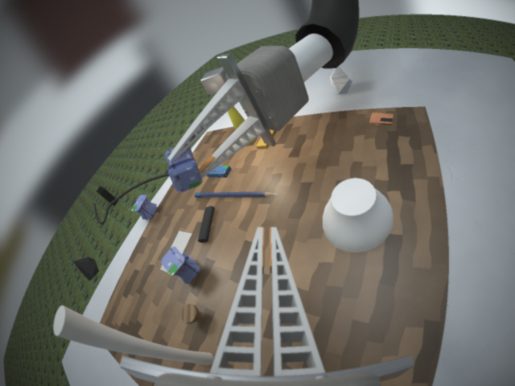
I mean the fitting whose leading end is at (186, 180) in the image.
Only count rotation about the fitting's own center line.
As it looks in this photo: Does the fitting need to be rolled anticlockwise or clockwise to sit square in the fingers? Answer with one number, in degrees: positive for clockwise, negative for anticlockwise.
-19
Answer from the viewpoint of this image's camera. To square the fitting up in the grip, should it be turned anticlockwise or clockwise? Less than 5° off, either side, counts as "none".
anticlockwise
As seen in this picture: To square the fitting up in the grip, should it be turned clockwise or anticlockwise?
anticlockwise
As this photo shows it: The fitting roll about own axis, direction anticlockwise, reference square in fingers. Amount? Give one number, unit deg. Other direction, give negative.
-19
